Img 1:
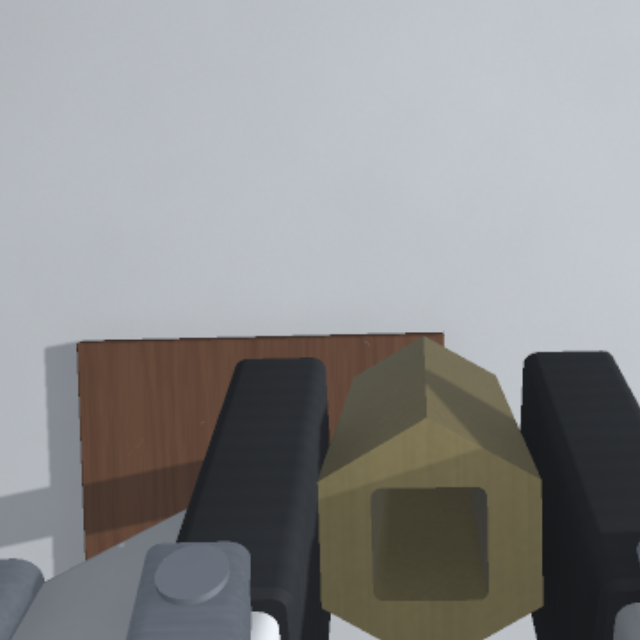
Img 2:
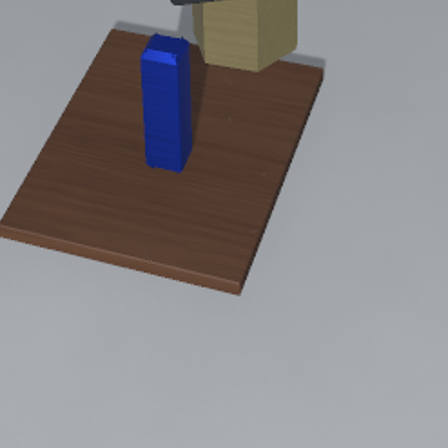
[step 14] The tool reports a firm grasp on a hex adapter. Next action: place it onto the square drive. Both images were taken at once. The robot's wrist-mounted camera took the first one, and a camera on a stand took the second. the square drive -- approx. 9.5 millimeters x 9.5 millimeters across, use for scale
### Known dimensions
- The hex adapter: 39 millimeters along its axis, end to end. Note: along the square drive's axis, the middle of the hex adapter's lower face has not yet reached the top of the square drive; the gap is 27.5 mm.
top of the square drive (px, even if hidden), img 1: x=267, y=535
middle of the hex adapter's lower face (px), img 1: x=425, y=416
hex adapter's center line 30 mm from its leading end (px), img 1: x=428, y=502
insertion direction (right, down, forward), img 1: [0.00, -0.04, 1.00]
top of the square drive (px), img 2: x=164, y=43
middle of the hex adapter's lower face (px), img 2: x=244, y=41
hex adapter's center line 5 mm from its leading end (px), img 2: x=244, y=21
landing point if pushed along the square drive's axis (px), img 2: x=244, y=139
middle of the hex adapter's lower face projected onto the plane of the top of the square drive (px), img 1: x=417, y=375

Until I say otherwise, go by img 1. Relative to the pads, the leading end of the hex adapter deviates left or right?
right

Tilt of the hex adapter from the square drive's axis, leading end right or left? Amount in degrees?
right, 2 degrees

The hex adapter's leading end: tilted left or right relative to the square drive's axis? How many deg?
right, 2 degrees

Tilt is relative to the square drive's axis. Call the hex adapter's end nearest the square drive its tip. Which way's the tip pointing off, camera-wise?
Toward the camera.

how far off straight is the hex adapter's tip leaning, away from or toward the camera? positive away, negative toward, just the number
-2°

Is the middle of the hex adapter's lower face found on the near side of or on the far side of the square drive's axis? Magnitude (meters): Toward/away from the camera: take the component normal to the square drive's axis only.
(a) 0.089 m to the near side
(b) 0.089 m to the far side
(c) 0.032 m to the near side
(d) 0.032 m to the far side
c

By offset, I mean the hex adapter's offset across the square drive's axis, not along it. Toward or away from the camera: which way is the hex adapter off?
Toward the camera

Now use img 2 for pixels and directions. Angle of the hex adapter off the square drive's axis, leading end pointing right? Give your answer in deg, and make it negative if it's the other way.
1
